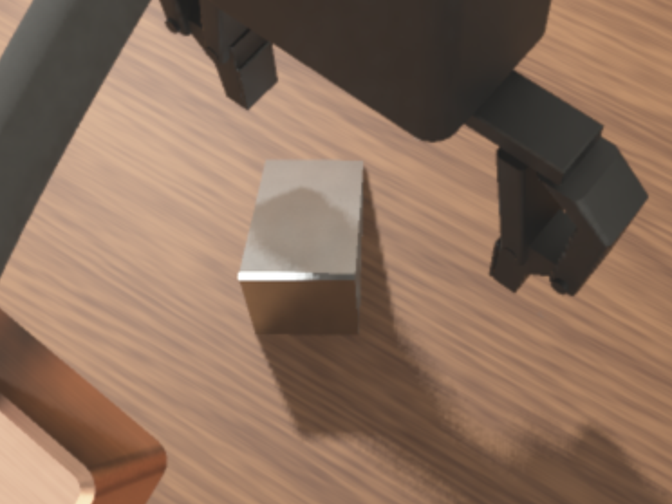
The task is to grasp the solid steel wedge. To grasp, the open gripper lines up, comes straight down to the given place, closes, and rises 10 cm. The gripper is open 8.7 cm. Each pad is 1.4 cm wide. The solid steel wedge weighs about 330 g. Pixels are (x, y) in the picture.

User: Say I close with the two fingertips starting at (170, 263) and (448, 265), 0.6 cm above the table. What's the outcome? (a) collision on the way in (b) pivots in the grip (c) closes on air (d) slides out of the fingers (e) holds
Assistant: e
